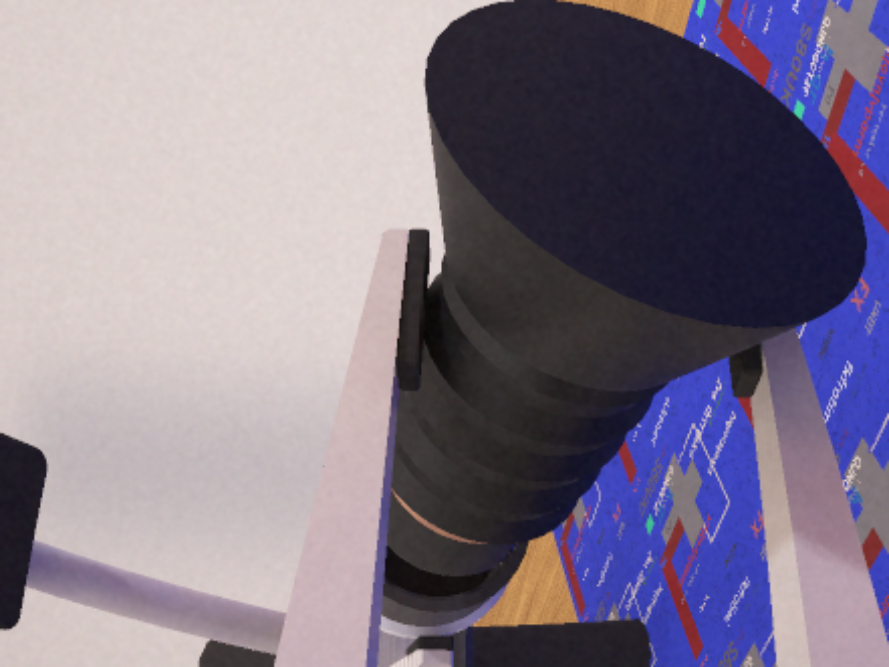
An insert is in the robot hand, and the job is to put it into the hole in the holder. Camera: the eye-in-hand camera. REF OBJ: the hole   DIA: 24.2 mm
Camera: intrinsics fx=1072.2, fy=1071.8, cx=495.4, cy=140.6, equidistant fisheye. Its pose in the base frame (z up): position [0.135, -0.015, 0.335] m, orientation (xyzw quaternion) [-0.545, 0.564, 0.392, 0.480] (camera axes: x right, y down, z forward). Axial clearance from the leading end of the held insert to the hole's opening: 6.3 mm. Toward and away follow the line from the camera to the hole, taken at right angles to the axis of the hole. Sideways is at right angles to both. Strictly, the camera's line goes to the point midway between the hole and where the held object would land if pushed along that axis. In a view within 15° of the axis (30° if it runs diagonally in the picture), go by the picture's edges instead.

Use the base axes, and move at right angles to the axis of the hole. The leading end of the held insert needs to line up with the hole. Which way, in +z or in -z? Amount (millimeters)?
0 mm
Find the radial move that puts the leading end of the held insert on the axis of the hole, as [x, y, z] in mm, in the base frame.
[0.0, 0.0, 0.0]
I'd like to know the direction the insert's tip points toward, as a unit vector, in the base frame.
[-0.70, 0.70, 0.14]
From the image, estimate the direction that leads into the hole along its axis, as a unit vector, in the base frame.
[-0.46, 0.89, -0.06]
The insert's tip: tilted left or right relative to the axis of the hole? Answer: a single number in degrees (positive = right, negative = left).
-1
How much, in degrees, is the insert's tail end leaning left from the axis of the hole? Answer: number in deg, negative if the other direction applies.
-1
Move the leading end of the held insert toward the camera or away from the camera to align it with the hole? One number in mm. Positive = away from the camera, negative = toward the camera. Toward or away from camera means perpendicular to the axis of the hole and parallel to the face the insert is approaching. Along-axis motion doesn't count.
0
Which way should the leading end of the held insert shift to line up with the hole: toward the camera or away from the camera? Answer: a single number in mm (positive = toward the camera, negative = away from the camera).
0
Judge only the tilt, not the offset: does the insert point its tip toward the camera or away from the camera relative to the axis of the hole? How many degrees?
21° toward
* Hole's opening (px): (436, 518)
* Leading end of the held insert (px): (442, 508)
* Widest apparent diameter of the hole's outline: 159 px
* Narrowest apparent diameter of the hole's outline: 150 px
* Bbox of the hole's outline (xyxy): [357, 443, 514, 595]
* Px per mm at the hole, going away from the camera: 6.3
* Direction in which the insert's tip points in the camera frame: [-0.34, 0.75, 0.57]
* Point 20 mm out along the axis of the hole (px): (456, 485)
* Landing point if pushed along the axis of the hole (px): (436, 518)
